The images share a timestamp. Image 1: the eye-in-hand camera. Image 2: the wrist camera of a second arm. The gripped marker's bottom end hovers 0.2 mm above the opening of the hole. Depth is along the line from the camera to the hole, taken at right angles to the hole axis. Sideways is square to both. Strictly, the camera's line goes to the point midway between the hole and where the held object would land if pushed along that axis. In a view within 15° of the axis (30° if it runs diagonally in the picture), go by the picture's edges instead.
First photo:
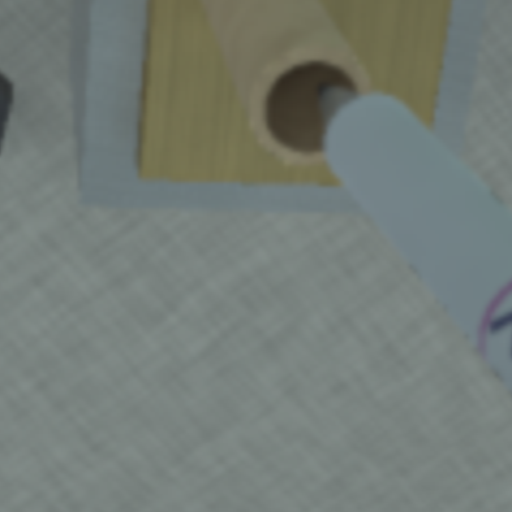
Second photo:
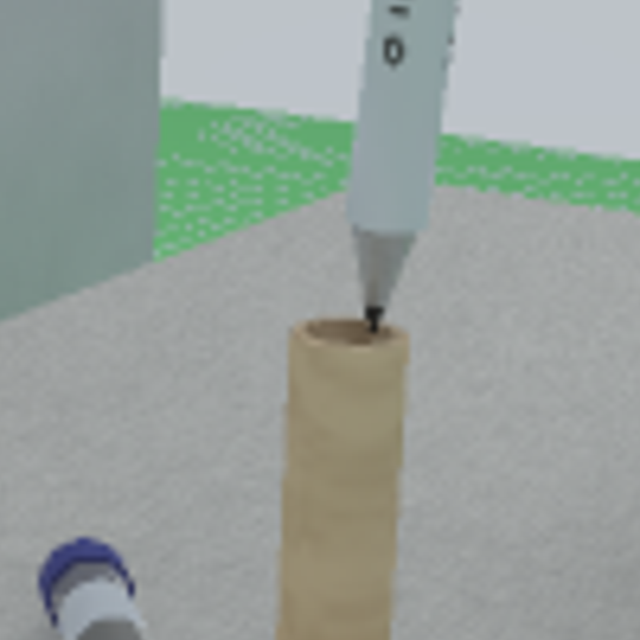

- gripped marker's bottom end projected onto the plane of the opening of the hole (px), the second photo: (371, 332)
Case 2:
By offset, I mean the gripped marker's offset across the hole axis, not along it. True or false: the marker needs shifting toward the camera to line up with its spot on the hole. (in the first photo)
False
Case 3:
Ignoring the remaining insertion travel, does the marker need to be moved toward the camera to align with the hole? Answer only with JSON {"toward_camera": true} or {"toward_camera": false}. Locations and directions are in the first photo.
{"toward_camera": false}
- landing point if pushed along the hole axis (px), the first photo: (320, 86)
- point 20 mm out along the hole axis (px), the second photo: (357, 200)
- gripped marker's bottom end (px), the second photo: (371, 330)
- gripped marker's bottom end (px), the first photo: (321, 87)
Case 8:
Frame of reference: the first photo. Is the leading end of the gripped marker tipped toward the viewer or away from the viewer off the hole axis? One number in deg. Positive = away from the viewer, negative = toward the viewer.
-4
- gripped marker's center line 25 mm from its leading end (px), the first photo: (391, 163)
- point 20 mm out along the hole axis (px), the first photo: (343, 169)
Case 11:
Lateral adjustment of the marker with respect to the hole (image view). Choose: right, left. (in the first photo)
Left
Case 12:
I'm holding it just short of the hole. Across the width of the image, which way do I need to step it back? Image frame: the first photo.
To the left.
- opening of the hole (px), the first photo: (312, 107)
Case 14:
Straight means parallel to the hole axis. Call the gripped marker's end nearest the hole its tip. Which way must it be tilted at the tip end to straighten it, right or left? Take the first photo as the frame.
right
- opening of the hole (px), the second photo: (349, 331)
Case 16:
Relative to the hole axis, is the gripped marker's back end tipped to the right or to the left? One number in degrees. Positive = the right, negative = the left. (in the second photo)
+4
